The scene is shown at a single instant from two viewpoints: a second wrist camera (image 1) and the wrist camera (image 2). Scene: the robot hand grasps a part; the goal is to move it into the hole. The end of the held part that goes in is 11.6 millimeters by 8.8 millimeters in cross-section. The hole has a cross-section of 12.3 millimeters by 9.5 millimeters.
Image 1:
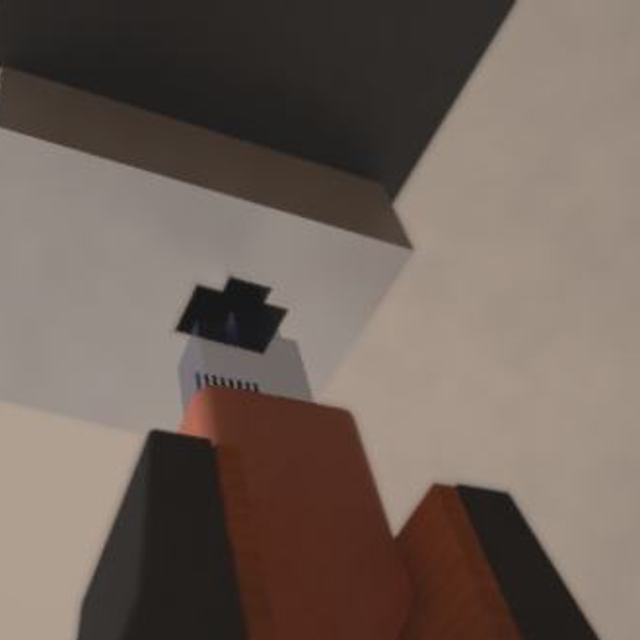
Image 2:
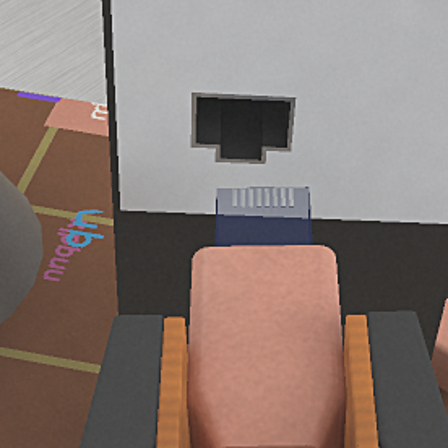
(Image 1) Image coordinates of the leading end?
(235, 353)

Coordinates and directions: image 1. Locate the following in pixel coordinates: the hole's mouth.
(231, 320)

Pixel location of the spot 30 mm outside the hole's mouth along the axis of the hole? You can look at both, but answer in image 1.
(267, 492)

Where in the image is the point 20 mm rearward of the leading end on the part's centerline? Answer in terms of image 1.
(262, 479)

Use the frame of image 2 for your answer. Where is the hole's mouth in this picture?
(242, 122)

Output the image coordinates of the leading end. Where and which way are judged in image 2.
(263, 207)

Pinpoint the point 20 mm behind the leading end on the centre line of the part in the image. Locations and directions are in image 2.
(265, 317)

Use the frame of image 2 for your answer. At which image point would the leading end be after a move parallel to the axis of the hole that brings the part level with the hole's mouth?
(262, 147)

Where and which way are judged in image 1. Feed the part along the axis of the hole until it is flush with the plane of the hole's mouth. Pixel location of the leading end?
(222, 289)

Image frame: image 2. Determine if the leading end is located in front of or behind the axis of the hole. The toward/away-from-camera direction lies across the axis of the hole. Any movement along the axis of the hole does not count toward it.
behind

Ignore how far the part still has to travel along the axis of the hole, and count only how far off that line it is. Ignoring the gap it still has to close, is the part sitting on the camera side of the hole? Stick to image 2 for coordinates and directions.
No

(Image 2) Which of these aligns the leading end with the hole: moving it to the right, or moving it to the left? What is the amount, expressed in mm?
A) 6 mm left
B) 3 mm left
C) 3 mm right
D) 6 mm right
B

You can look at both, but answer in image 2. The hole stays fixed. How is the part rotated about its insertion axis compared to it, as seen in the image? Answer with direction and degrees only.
counterclockwise 4.1 degrees

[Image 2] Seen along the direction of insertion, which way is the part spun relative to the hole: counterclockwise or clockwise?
It's spun counterclockwise.

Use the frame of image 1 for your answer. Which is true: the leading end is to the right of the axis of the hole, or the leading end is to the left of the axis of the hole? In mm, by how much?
0 mm
